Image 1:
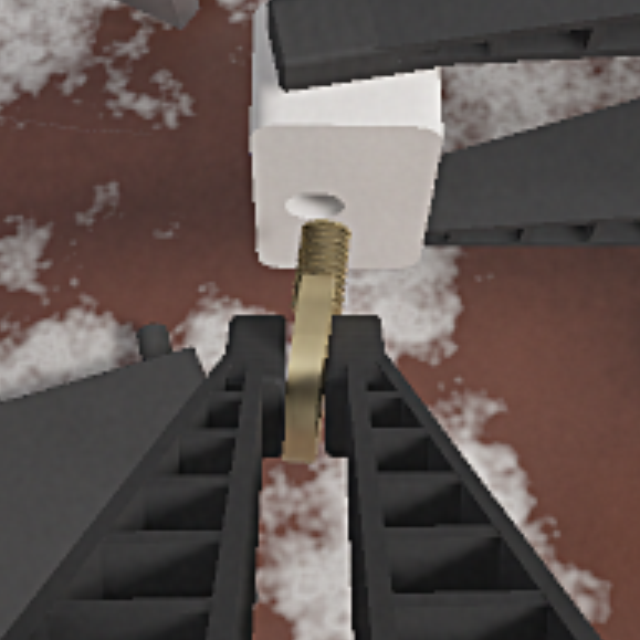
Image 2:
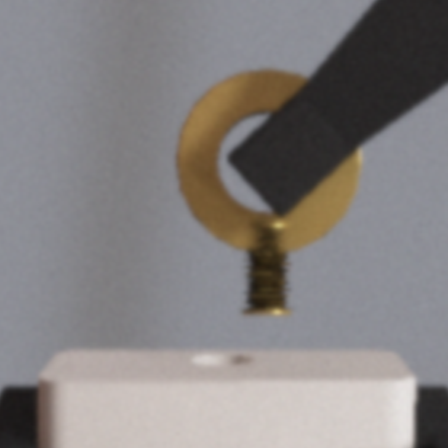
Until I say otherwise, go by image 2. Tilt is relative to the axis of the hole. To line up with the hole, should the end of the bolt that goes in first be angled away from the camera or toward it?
away
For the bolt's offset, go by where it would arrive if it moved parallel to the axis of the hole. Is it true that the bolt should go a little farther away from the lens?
Yes
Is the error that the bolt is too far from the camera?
No
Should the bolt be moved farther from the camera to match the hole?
Yes
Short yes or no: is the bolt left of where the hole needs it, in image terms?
No
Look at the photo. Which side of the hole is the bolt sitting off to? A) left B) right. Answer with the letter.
B
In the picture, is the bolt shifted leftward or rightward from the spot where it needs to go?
It's shifted rightward.
